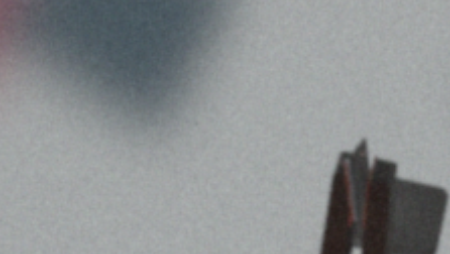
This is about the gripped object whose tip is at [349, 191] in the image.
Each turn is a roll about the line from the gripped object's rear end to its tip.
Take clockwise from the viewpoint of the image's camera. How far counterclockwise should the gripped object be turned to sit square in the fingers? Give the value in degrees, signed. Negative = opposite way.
-18
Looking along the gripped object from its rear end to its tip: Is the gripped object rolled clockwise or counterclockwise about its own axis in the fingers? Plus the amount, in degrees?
Clockwise, 18°
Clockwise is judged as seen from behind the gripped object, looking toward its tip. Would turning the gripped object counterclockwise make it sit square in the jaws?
Yes
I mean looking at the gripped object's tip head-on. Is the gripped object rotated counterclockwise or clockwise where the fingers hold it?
Counterclockwise
